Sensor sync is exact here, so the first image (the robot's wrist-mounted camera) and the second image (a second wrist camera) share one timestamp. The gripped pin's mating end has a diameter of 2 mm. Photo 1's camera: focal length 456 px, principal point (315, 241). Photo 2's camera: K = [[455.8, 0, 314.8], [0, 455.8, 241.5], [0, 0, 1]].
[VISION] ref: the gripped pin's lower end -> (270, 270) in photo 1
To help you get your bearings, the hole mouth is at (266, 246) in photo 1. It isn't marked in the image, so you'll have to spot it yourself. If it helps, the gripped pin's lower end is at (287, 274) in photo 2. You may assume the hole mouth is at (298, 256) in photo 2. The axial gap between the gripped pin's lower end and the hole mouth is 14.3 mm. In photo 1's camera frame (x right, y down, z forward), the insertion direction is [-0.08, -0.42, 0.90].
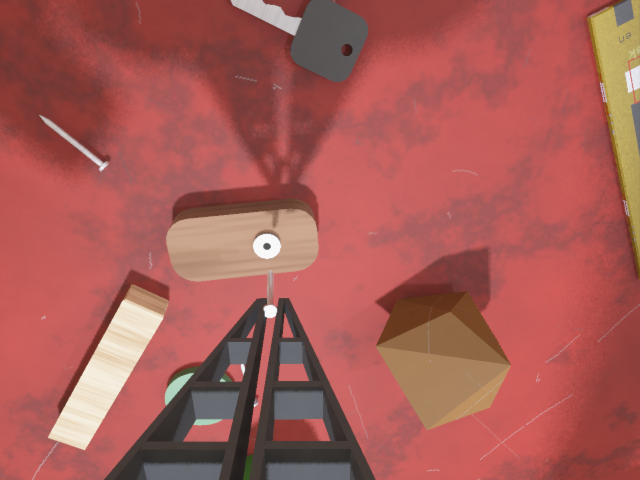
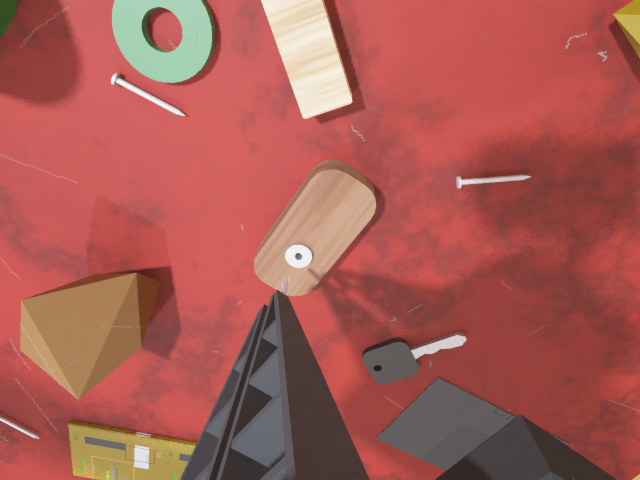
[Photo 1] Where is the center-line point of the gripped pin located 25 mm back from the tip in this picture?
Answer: (270, 308)
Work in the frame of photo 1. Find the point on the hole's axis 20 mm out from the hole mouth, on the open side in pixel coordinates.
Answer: (266, 271)
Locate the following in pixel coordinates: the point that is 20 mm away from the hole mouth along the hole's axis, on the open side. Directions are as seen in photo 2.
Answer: (293, 285)
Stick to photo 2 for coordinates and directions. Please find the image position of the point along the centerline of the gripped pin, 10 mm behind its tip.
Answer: (284, 290)
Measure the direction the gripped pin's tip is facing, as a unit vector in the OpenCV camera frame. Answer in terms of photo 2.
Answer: [0.05, -0.48, 0.87]
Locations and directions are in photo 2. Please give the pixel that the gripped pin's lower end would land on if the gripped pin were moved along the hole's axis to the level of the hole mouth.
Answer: (291, 254)
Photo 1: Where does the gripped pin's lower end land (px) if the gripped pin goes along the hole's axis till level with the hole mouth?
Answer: (270, 252)
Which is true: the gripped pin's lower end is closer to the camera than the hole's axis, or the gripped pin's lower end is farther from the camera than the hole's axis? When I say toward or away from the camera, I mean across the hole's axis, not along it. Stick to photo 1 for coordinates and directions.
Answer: Farther
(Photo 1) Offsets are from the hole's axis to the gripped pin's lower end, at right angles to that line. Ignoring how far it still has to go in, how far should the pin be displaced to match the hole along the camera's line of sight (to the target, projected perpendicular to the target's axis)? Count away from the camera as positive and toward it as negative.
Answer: -2.6 mm
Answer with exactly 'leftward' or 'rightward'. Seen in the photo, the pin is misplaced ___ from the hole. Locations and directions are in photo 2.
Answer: leftward
